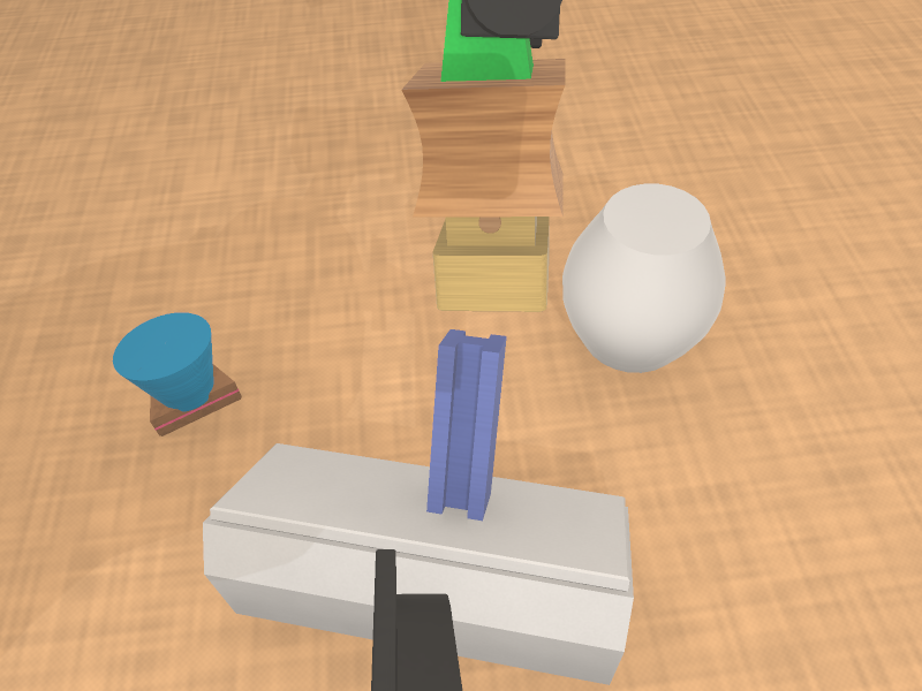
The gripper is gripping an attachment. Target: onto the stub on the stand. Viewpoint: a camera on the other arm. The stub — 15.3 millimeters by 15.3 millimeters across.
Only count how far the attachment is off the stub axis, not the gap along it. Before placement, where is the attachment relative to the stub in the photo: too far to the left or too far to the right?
It's too far to the right.
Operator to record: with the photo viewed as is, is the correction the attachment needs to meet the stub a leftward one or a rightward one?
Leftward
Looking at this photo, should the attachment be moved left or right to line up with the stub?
It should be moved left.
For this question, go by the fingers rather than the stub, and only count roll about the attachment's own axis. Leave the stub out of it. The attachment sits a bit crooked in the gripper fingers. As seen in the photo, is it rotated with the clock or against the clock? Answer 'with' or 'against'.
with
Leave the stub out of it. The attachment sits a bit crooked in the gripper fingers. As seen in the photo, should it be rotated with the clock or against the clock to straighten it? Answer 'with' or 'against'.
against
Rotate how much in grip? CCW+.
+13°
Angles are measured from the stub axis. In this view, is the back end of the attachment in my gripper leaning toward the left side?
Yes
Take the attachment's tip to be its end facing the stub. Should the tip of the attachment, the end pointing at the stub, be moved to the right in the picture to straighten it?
No
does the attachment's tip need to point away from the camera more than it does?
no
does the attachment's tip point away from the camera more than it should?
yes
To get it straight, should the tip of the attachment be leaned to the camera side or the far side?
Lean it 13° to the camera side.
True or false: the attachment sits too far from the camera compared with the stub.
False
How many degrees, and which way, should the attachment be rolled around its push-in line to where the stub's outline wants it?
4° clockwise.
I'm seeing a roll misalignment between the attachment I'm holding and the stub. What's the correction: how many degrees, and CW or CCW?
4° CW
